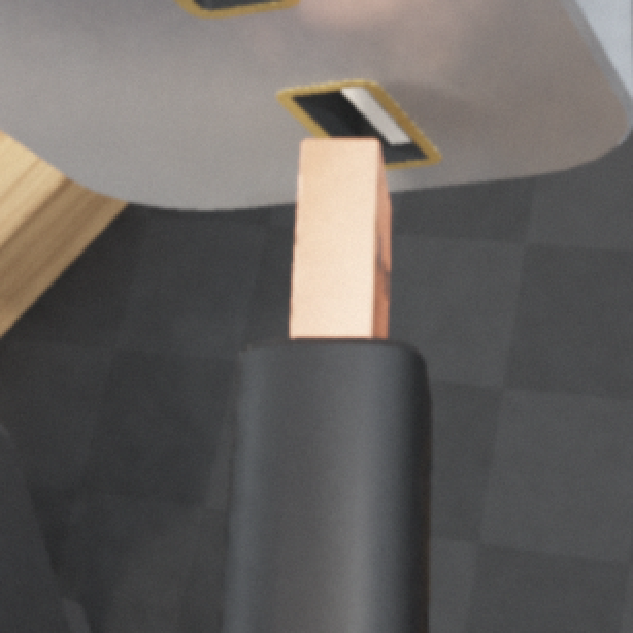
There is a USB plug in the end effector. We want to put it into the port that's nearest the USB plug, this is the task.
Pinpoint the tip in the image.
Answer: (348, 175)
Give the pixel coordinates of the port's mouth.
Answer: (362, 128)
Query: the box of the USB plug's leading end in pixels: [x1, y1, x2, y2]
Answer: [300, 136, 391, 209]
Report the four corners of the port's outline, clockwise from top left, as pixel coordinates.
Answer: (287, 95), (364, 85), (431, 159), (360, 167)
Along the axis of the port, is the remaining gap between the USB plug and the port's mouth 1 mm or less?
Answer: no
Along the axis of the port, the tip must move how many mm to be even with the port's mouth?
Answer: 4.5 mm
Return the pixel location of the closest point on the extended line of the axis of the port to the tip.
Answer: (360, 195)
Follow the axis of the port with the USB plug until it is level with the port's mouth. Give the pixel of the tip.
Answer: (351, 107)
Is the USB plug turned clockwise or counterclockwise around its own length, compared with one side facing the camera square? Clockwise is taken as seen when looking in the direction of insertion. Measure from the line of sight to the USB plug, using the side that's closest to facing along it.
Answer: counterclockwise
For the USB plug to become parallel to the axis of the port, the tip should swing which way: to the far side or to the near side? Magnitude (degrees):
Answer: 0.0 deg
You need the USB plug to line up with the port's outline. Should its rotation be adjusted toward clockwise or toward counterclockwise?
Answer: It should be adjusted toward counterclockwise.
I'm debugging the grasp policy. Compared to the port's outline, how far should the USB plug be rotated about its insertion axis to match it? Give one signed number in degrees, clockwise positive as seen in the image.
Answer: -16.6°
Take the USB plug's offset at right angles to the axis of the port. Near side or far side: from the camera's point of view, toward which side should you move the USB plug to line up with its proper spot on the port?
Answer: Far side
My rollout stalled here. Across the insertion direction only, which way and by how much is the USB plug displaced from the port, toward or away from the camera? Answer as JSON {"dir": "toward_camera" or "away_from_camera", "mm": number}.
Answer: {"dir": "toward_camera", "mm": 3.4}
